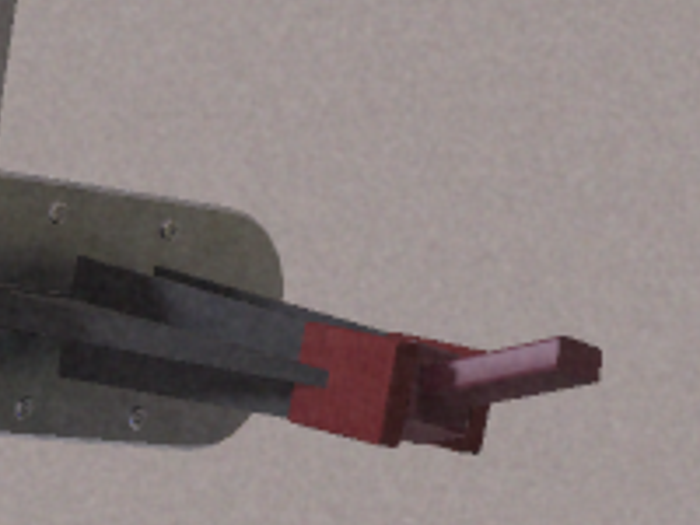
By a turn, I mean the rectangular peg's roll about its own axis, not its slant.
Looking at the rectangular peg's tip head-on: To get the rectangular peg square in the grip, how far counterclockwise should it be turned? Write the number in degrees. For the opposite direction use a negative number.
11

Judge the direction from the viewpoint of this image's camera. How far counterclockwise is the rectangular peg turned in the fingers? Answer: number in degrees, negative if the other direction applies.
-11
